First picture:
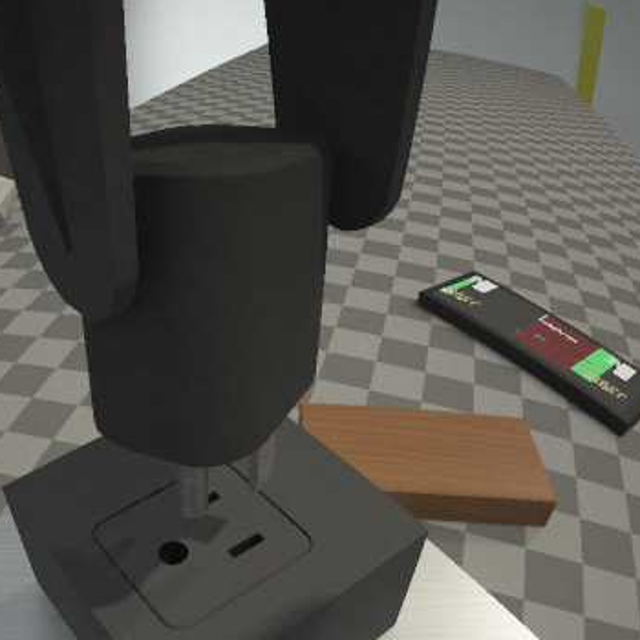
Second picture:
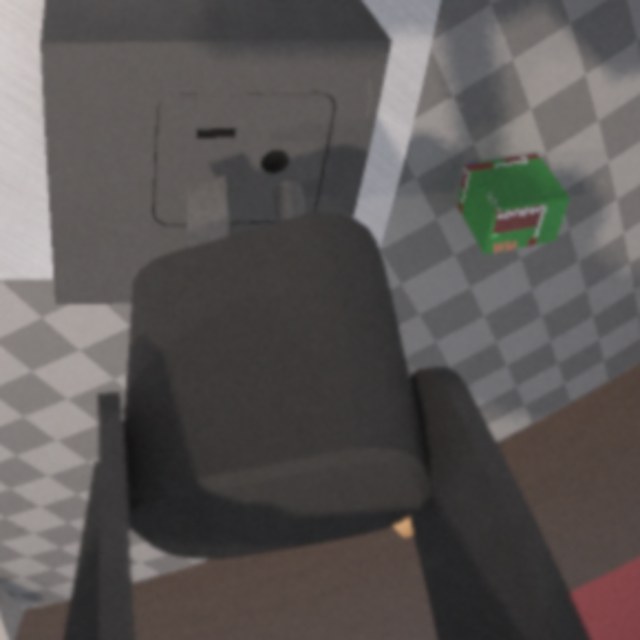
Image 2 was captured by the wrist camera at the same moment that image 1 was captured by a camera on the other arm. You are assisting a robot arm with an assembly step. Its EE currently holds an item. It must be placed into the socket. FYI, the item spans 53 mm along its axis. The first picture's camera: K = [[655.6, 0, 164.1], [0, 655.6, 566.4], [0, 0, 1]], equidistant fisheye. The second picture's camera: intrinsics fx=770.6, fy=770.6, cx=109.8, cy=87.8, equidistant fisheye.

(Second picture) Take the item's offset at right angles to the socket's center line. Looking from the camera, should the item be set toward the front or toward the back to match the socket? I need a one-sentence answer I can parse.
It should be set toward the back.

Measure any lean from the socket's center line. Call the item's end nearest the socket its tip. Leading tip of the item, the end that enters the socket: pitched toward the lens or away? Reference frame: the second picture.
Toward the lens

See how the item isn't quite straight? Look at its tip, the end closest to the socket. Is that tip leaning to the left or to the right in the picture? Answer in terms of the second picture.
Right

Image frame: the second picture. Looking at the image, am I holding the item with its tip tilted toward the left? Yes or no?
No

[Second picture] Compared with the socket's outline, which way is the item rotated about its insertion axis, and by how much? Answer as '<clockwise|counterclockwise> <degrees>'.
counterclockwise 26.1
